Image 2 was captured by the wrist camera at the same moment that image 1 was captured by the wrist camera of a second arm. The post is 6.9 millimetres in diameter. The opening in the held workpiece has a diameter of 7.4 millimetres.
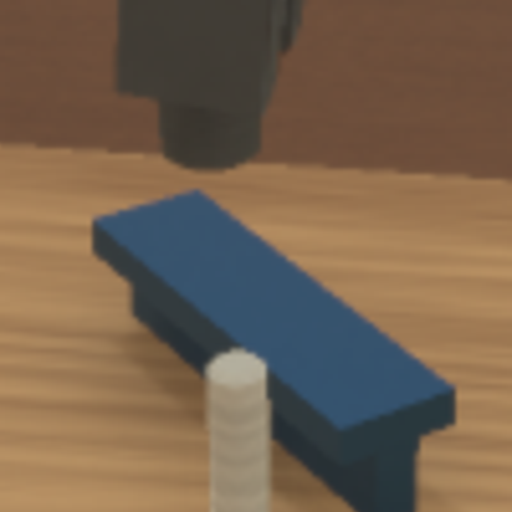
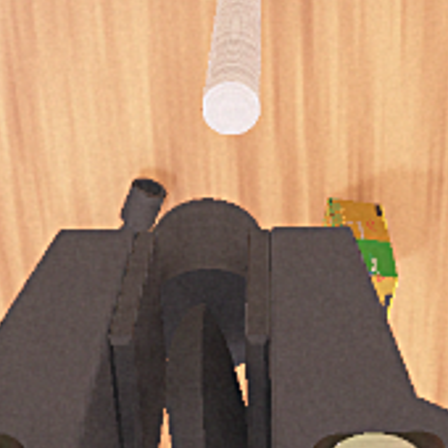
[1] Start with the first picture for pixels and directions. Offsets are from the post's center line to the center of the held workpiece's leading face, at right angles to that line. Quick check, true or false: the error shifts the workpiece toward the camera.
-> False
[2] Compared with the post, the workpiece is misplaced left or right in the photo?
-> Left
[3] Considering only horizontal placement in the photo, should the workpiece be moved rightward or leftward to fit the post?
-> It should be moved rightward.
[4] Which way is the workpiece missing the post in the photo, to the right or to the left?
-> It's missing it to the left.
